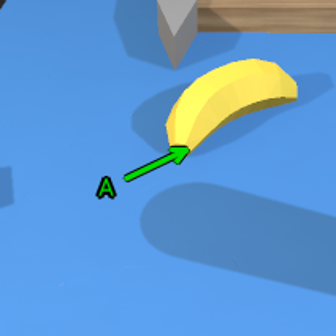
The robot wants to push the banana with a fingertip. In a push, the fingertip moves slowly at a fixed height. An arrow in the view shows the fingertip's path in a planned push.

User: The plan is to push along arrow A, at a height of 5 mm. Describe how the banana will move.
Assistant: It slides along with almost no turn.
